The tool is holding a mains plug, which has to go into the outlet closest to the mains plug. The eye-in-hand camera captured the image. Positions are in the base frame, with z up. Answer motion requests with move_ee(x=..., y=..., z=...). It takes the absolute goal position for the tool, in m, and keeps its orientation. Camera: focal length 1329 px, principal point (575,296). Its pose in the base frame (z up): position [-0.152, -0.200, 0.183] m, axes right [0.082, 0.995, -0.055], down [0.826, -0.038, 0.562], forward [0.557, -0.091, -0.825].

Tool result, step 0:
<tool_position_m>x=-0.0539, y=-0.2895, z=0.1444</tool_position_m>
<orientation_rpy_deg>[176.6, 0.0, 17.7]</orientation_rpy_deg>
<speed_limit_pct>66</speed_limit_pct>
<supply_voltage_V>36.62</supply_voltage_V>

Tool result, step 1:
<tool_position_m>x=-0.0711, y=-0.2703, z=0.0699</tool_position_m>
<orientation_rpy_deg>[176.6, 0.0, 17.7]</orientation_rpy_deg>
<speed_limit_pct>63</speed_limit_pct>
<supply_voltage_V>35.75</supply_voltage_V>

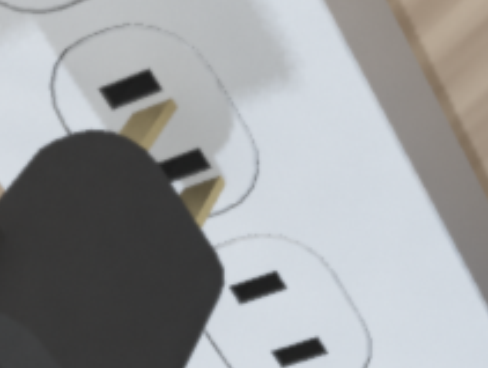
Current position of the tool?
x=-0.0711, y=-0.2703, z=0.0699
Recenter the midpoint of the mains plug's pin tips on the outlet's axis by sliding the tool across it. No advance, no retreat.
move_ee(x=-0.0740, y=-0.2732, z=0.0699)
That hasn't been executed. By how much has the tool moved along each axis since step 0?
x=-0.0172, y=0.0192, z=-0.0745
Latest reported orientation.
[176.6, 0.0, 17.7]
